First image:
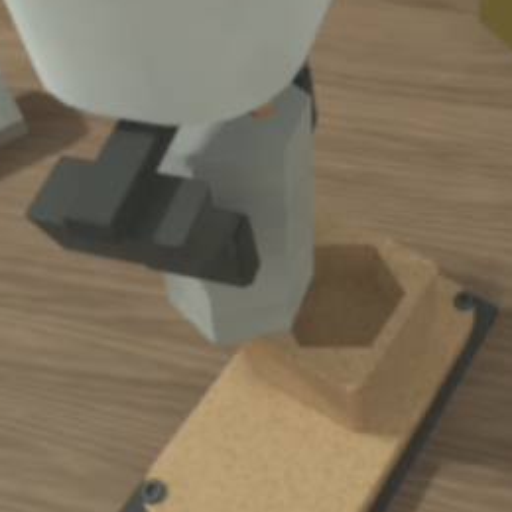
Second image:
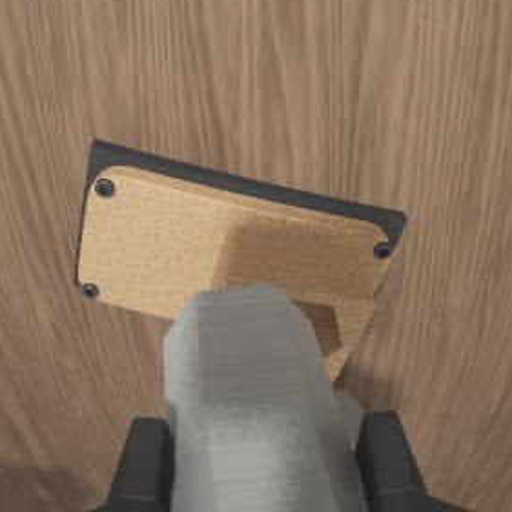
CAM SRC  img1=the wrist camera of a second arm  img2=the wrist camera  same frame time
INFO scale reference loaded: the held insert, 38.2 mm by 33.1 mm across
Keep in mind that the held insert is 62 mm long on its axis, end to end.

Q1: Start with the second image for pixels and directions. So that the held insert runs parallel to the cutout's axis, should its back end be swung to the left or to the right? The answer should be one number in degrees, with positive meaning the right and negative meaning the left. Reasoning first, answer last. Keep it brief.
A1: Tip at [238, 332]
30 mm back along its center line: [255, 429]
If it were straight, that would be at [236, 427]
The difference has a component of 19.2 px to the right
At about 4.7 px/mm, that's 19.2 / 4.7 = 4.1 mm
Its back end leans asin(4.1 / 30) = 8° that way, so its tip points to the left
=> -8
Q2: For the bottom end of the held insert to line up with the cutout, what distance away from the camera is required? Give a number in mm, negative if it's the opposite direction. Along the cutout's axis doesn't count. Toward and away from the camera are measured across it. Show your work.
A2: The second image: tip at [238, 332], cutout at [284, 338]
The first image: tip at [242, 286], cutout at [338, 293]
Let g be the gap along the axis, d the offset away from the second image's camera, and s the offset to the right in the second image
s ≈ -12.8 mm
In the second image it looks -2.4 mm out along the axis: 0.74 g + 0.68 d + 0.04 s = -2.4
In the first image it looks -24.8 mm across the axis (right is positive): 0.92 d + 0.38 s = -24.8
Solving: g = 17.4 mm, d = -21.7 mm
=> 21.7
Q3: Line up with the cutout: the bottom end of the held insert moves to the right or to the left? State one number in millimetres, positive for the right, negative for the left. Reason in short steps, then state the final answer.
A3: Tip at [238, 332], cutout at [284, 338]
Gap along the axis ≈ 17.1 mm
Pushed straight in, it lands at [239, 289]
Its miss has a component of 44.0 px to the left
Scale that way ≈ 3.43 px/mm
Offset = 44.0 / 3.43 = 12.8 mm
=> 12.8
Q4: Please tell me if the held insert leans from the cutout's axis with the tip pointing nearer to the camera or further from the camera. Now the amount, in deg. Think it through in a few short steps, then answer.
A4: Tip at [238, 332]
30 mm back along its center line: [255, 429]
If it were straight, that would be at [236, 427]
The difference has a component of 3.5 px further from the camera
At about 2.36 px/mm, that's 3.5 / 2.36 = 1.5 mm
Its back end leans asin(1.5 / 30) = 3° that way, so its tip points nearer to the camera
=> nearer, 3°
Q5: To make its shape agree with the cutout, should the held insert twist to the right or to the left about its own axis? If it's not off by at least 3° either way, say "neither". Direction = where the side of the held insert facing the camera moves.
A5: right
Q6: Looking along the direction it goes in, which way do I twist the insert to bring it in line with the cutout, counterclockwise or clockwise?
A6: Twist it 17° clockwise.
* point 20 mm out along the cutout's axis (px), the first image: [332, 254]
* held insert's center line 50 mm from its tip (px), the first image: [229, 147]
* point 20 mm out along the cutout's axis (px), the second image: [288, 388]
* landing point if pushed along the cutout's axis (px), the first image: [251, 318]
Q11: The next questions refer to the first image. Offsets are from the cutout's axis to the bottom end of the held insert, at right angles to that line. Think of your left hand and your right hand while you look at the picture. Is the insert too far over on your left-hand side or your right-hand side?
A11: It's too far over on the left-hand side.
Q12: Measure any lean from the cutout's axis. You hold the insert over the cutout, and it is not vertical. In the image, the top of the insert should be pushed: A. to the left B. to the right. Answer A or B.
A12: A
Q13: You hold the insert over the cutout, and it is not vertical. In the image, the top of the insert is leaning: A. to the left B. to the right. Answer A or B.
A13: B
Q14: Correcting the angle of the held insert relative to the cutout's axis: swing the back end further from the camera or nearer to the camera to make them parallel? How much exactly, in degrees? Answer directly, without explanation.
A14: nearer, 6°
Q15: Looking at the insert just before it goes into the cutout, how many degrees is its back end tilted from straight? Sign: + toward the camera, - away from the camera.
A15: -6°
